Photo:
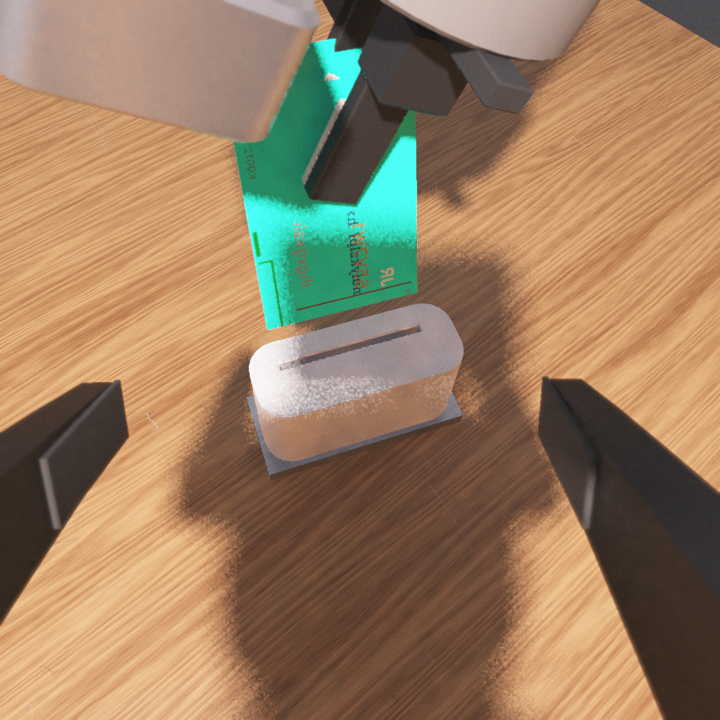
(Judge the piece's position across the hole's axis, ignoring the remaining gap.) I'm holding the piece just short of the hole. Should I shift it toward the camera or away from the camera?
I should shift it away from the camera.
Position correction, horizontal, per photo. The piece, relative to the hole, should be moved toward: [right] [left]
Right
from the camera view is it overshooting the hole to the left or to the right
to the left
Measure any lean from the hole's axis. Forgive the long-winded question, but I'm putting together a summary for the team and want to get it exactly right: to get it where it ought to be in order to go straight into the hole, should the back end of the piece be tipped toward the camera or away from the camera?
Toward
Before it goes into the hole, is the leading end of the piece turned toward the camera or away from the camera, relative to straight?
toward
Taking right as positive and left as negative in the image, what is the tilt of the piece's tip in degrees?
6.2°
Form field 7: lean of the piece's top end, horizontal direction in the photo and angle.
Left, 6.2°
